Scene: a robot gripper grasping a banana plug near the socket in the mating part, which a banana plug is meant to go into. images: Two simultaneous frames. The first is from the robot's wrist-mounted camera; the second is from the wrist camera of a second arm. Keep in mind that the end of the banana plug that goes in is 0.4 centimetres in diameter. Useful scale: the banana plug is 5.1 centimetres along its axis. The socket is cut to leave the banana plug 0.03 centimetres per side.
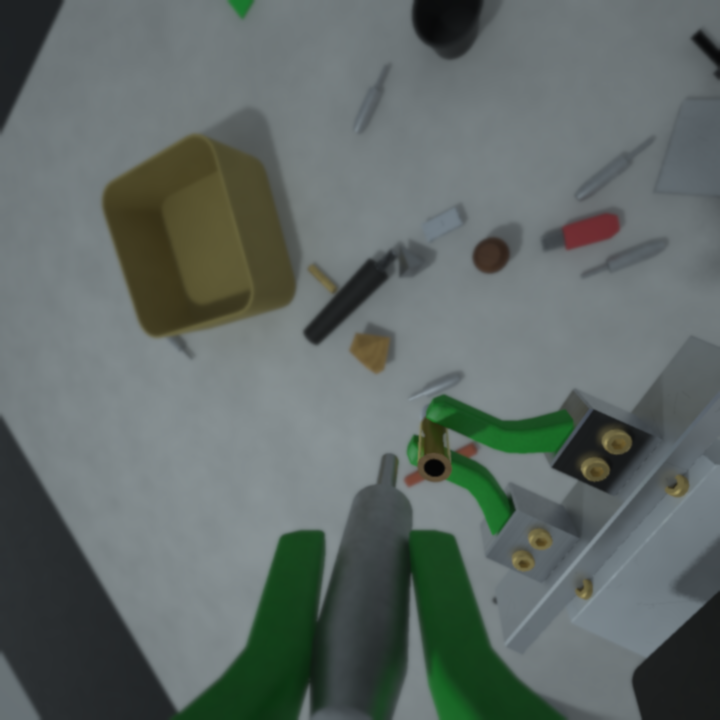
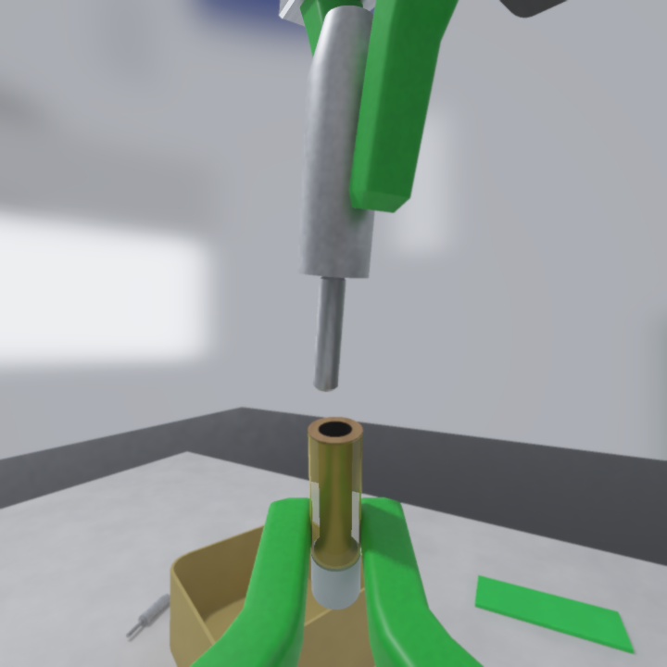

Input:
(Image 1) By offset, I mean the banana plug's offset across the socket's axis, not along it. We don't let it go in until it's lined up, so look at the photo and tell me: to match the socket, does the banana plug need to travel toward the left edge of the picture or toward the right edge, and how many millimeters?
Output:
Toward the right edge, 9.6 mm

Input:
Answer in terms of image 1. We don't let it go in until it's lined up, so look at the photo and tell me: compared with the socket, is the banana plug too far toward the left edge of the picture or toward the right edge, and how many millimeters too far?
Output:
Toward the left edge, 9.6 mm

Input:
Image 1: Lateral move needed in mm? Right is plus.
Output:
9.6 mm

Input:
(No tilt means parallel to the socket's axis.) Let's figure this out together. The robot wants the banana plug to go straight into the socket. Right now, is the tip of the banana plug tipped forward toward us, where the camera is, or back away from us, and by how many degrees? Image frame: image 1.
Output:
Back away from us, 4 degrees.

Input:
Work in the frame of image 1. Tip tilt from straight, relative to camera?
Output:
4° away from the camera.

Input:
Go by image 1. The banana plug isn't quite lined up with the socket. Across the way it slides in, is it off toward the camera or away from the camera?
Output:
toward
